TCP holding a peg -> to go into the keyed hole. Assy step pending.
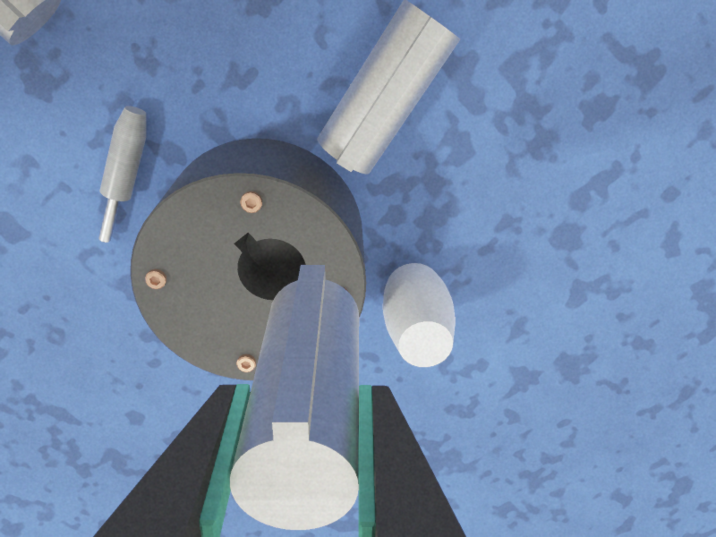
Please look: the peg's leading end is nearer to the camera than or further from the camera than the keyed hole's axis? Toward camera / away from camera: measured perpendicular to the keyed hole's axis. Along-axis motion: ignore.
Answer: Nearer

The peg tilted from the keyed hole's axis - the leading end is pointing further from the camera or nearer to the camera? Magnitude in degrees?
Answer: Nearer, 2.3°

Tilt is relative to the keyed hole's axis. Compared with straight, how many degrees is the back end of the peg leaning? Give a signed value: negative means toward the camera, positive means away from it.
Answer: +2.3°

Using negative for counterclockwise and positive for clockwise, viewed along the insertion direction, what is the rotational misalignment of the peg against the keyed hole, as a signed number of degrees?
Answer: +38.7°

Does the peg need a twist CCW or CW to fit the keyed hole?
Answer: It needs a 38.7° twist CCW.

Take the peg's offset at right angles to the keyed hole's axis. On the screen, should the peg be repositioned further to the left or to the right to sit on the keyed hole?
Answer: It should be repositioned further to the left.

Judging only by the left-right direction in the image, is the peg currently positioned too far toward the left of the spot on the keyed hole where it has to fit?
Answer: No
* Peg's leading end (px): (314, 316)
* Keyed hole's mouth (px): (272, 270)
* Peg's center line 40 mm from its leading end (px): (298, 451)
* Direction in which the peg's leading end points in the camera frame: [0.01, -0.48, 0.88]
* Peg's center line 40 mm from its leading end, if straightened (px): (304, 445)
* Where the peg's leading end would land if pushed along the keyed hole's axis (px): (320, 236)
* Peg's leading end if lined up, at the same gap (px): (252, 357)
